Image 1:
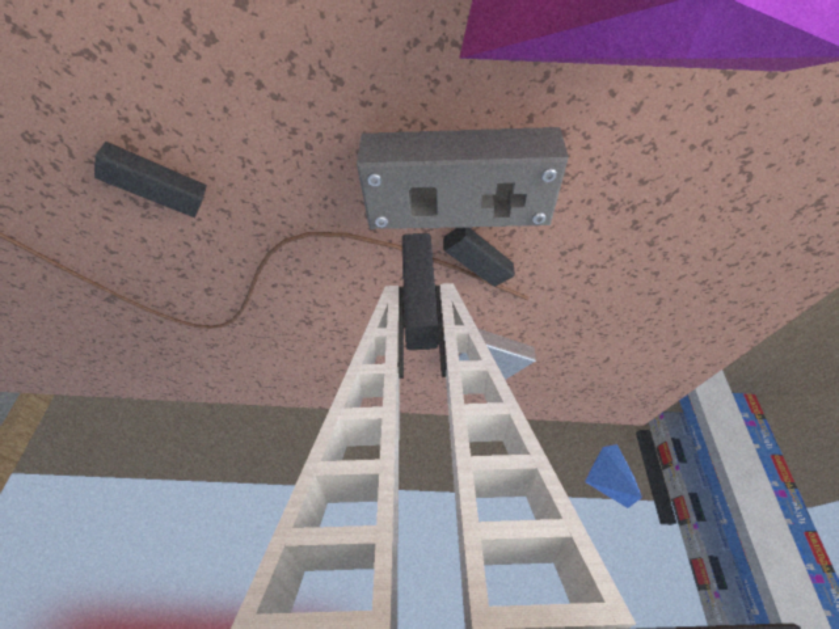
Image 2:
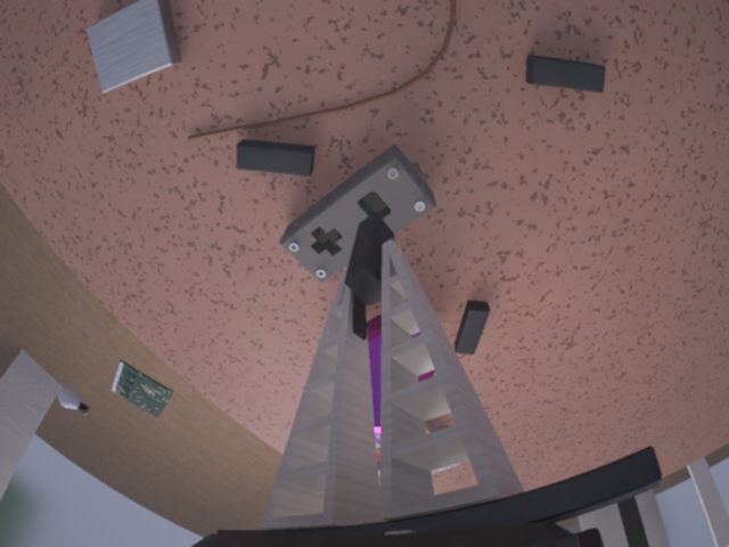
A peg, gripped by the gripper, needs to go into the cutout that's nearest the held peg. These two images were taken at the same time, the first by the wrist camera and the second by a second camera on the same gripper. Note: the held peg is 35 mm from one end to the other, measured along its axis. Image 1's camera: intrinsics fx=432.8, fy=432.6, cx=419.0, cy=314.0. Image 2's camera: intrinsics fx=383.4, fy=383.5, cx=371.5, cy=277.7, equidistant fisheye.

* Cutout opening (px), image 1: (423, 202)
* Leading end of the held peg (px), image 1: (416, 247)
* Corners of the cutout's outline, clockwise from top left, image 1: (408, 188), (436, 187), (437, 216), (410, 217)
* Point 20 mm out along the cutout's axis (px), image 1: (422, 243)
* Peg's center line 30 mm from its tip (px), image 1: (420, 323)
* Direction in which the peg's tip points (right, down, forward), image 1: [-0.04, -0.82, 0.57]
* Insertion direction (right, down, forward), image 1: [0.02, -0.82, 0.57]
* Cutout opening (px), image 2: (374, 206)
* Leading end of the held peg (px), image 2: (376, 230)
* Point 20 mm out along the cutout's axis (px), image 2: (372, 228)
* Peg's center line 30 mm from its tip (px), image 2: (368, 277)
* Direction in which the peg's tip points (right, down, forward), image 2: [0.10, -0.61, 0.79]
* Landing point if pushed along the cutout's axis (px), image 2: (378, 205)
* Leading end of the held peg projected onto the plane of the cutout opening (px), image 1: (418, 201)
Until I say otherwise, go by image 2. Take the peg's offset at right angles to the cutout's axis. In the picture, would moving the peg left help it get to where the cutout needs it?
Yes
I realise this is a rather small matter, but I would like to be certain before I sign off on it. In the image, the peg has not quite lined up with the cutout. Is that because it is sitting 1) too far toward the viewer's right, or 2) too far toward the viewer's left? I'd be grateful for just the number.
1
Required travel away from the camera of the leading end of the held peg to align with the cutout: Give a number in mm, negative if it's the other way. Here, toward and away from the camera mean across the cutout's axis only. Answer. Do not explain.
0.8
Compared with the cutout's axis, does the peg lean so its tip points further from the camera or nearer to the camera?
Nearer
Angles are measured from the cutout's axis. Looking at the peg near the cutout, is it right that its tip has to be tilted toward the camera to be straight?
No
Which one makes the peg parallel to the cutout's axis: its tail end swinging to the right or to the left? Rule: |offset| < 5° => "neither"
neither
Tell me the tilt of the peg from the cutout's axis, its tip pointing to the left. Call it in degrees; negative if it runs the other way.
-3
